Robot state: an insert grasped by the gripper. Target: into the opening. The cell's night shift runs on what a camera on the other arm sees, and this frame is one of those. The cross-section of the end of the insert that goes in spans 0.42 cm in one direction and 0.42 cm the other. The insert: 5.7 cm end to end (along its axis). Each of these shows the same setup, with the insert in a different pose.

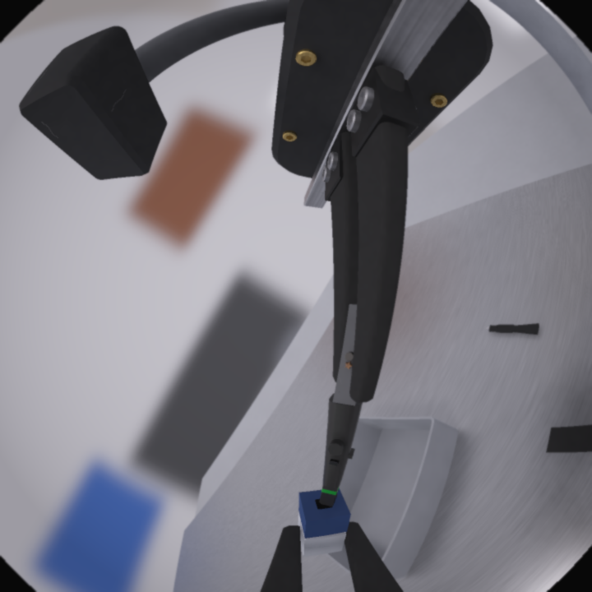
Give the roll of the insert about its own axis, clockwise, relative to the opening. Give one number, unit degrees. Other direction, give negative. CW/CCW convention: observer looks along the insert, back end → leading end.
+30
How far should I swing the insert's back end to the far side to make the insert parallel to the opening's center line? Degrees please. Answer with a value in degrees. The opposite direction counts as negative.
-3
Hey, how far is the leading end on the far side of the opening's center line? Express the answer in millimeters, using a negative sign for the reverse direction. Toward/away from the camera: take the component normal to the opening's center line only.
+0.5
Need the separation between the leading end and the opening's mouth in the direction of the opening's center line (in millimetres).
0.3

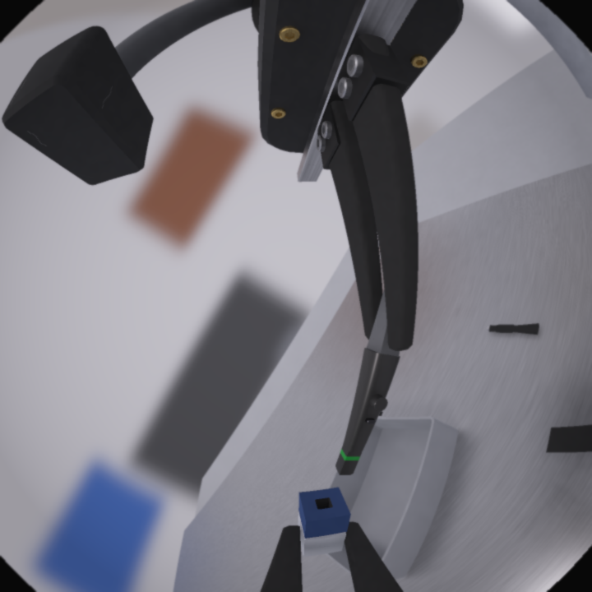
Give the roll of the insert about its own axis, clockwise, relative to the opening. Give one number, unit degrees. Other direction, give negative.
0
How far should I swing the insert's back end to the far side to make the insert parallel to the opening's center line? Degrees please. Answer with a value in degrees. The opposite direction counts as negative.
-6
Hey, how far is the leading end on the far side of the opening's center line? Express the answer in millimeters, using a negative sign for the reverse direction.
+2.2
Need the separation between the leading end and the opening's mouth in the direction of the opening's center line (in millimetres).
12.1

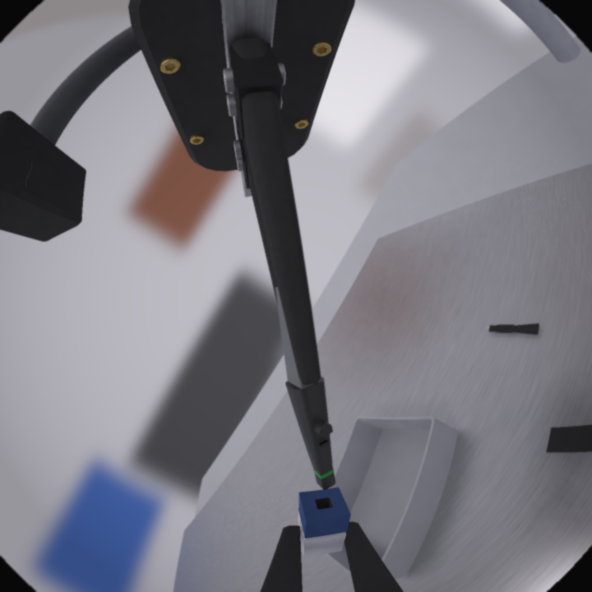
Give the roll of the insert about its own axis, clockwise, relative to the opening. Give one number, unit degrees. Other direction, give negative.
-18
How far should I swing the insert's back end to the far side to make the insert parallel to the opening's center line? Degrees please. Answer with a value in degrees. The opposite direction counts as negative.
+3
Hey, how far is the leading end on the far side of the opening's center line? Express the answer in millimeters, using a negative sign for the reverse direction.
+2.9
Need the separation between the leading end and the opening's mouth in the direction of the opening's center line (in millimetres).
5.7

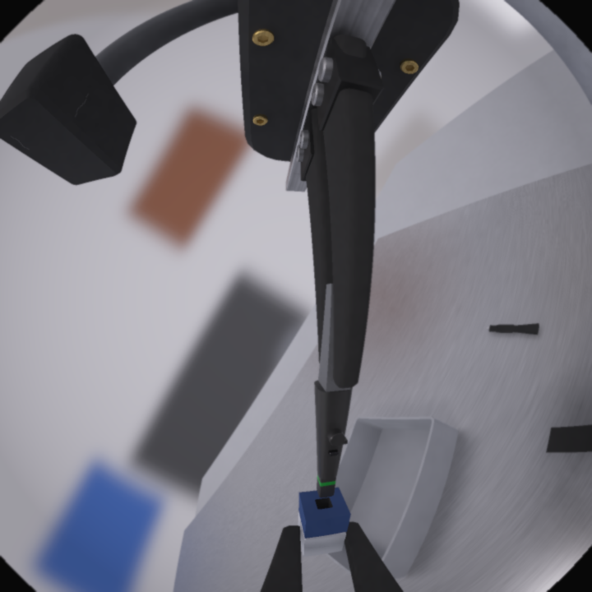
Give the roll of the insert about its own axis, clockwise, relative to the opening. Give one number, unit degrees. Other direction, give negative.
0
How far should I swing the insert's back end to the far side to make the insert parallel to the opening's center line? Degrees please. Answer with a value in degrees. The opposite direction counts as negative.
0
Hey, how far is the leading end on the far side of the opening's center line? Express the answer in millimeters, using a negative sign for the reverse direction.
0.0
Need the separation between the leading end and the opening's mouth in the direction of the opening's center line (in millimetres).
4.7

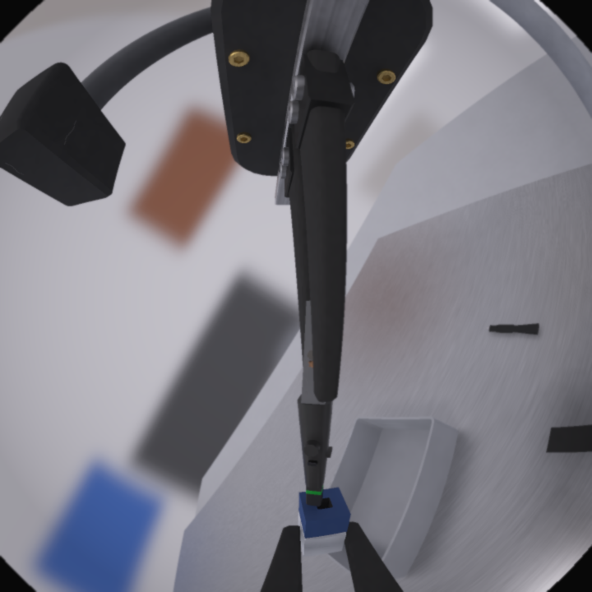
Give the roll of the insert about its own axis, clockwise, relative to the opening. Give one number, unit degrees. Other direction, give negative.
+22
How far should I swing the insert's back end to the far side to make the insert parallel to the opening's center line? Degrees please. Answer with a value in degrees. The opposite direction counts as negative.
-2
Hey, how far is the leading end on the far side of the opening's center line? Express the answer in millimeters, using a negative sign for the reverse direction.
-0.6
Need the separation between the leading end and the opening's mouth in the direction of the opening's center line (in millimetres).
1.2

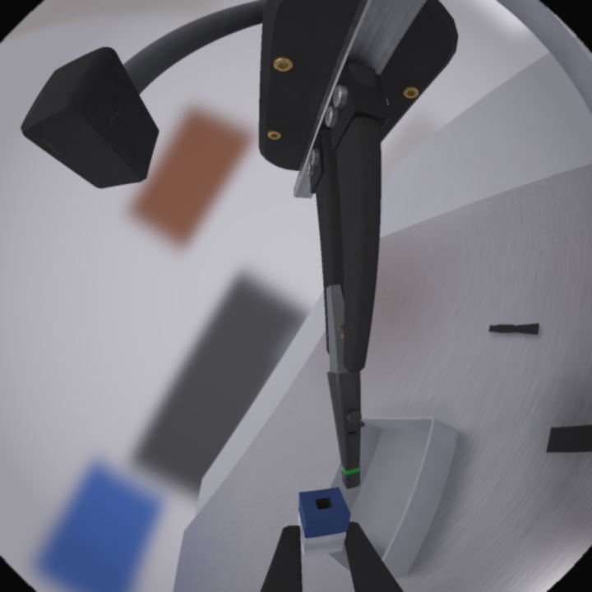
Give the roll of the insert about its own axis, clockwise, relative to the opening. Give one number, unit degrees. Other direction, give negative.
0
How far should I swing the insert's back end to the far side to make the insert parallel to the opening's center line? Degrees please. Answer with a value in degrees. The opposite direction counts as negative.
-10
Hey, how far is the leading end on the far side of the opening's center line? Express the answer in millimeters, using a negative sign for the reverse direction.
+3.1
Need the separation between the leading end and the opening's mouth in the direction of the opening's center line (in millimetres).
6.1

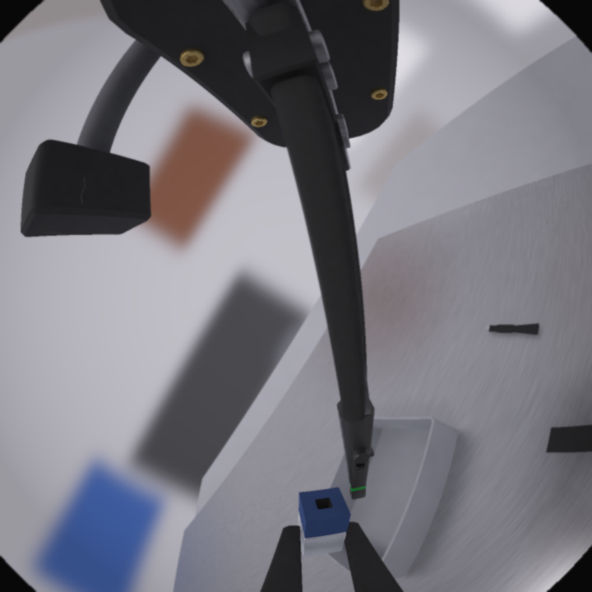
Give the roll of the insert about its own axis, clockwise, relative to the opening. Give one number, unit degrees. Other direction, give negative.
+8
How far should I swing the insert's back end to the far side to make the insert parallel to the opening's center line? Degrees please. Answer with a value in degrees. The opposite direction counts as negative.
+9
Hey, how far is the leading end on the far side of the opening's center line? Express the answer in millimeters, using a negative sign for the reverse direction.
+4.5
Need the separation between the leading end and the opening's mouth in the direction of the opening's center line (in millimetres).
0.6

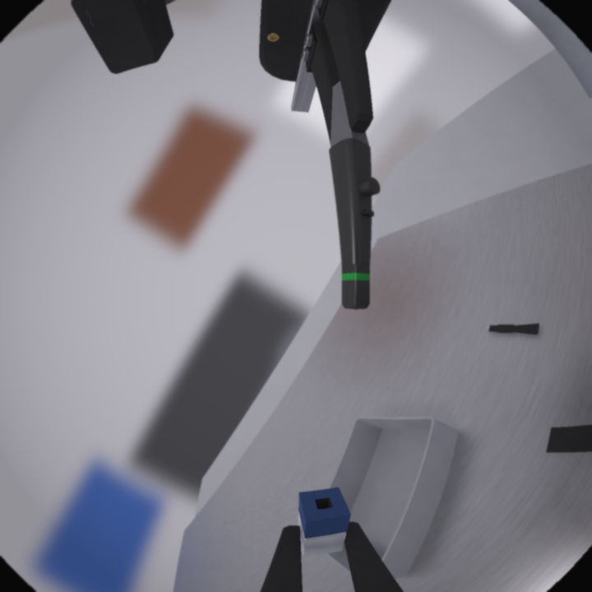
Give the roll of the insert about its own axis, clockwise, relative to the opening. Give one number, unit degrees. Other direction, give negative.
-23
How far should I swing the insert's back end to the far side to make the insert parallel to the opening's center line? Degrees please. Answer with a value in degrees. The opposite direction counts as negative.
+2
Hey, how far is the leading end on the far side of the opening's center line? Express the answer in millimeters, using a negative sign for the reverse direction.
-3.5
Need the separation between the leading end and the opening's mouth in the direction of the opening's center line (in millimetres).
56.9
